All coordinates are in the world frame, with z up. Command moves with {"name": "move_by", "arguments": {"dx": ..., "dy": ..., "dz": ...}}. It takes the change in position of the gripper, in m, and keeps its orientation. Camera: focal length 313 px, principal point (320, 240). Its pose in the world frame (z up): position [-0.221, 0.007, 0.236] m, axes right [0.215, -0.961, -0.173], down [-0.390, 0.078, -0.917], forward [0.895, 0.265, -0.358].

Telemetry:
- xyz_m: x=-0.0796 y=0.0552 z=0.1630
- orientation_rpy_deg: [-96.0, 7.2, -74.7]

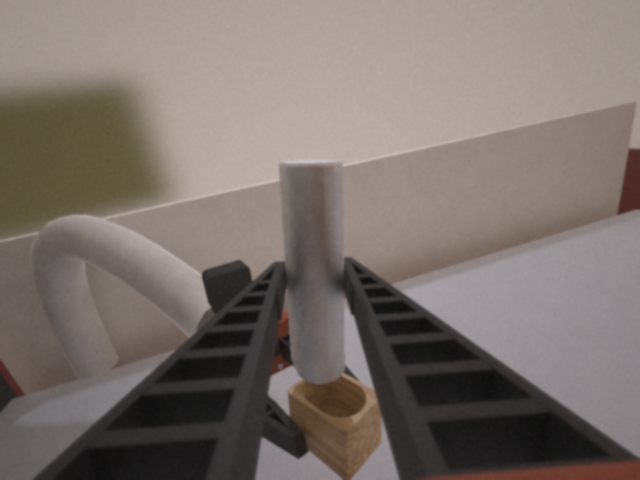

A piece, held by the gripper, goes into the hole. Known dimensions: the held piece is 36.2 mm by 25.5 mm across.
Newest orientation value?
[-96.0, 7.2, -74.7]

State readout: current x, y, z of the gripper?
x=-0.0796 y=0.0552 z=0.1630
